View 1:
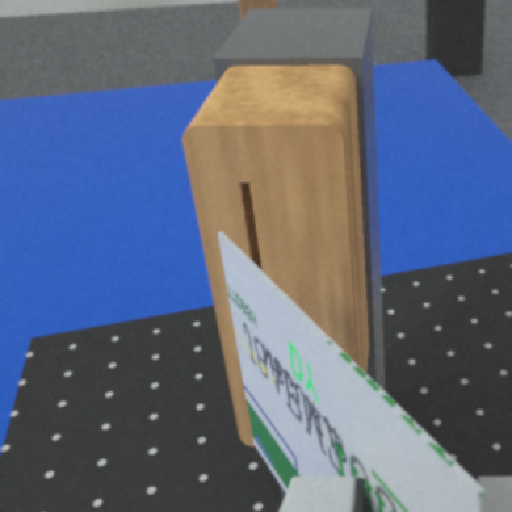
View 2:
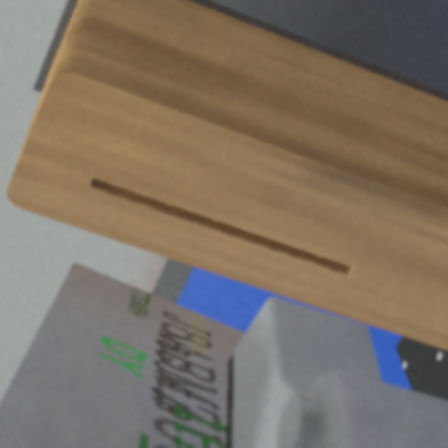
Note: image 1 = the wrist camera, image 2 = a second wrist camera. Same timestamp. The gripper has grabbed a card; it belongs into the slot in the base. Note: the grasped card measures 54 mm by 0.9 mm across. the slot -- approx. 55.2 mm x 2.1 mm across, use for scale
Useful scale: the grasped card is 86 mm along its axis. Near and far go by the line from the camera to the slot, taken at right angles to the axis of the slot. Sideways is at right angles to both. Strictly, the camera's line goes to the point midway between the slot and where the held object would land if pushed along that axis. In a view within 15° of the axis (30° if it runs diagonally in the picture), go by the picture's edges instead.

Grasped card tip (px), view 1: x=238, y=344
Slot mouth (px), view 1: x=259, y=281
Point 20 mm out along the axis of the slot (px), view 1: x=242, y=335
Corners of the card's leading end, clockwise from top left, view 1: x=218, y=238, x=222, y=237, x=256, y=436, x=252, y=438
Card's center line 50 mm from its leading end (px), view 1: x=345, y=483
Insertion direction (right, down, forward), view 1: [-0.01, -0.51, 0.86]
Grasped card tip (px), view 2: x=215, y=322
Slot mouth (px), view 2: x=224, y=228
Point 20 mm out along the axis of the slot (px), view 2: x=219, y=308
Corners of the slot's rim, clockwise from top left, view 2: x=95, y=179, x=351, y=267, x=346, y=274, x=91, y=187
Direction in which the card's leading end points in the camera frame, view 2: [-0.07, 0.04, 1.00]
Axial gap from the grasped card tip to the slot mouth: 23.5 mm
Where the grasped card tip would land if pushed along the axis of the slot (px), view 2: x=222, y=227
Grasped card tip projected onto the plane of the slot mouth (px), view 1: x=259, y=279
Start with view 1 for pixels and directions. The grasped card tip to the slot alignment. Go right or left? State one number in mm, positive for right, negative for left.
0.2
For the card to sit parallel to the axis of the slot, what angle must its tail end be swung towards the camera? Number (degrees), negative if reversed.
-21
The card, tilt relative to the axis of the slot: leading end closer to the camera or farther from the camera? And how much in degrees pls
Farther, 21 degrees
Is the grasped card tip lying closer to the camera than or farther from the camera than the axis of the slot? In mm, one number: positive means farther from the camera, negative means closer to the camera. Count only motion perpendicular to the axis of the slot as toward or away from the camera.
-0.5
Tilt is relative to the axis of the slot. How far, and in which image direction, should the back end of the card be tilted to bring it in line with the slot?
27° to the left
